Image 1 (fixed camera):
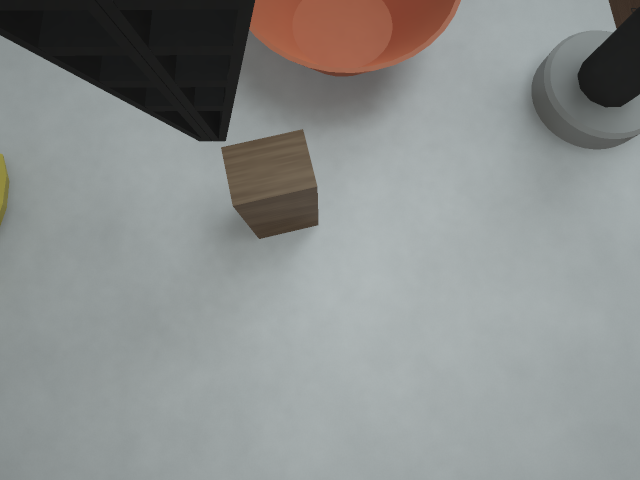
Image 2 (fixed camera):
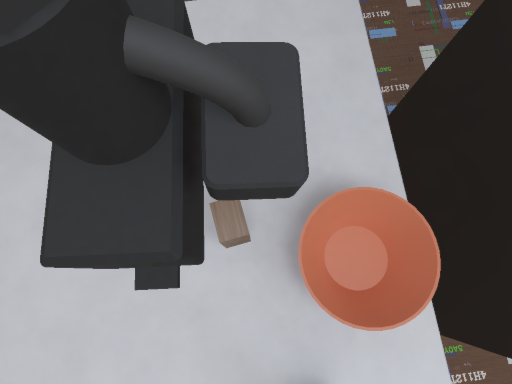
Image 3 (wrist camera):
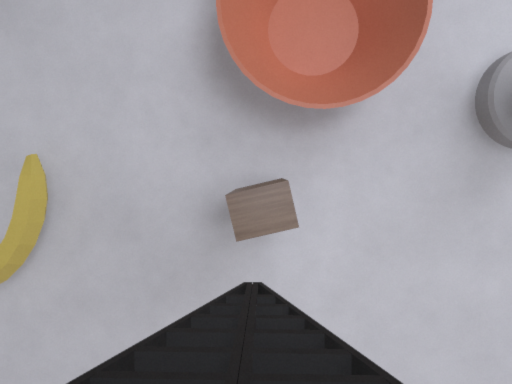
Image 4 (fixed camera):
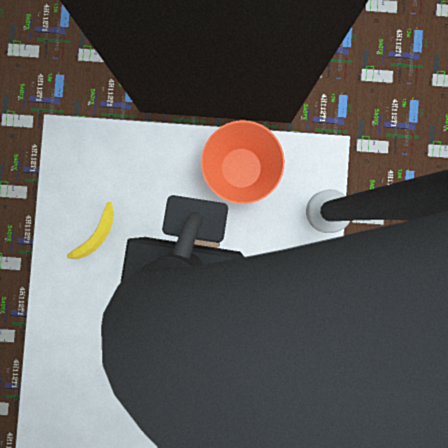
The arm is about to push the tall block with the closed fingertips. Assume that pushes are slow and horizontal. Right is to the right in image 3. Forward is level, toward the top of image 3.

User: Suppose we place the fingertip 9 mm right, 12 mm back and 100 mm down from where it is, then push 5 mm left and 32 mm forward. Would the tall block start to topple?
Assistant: Yes.
